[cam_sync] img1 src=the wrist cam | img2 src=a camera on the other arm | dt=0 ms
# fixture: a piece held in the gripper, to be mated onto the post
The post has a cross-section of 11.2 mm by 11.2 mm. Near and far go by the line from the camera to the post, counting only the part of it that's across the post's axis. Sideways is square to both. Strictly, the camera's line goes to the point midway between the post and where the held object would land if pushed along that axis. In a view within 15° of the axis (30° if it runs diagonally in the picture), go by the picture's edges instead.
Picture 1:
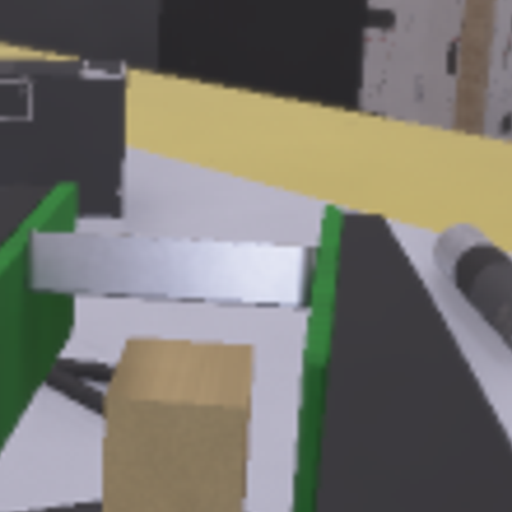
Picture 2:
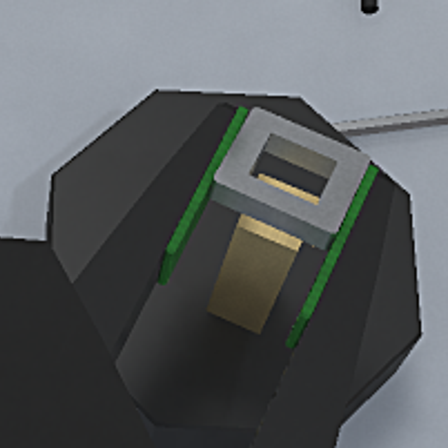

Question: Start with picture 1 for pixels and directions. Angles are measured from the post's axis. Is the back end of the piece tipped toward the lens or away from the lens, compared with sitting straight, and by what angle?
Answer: Away from the lens, 20°
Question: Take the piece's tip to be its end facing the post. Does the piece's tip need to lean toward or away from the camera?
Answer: It needs to lean away from the camera.
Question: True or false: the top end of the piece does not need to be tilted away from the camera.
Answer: True
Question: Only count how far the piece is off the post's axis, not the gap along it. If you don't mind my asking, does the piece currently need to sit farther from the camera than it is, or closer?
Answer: closer
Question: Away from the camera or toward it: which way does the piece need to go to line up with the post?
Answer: toward
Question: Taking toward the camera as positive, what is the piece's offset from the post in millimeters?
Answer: -2.2 mm
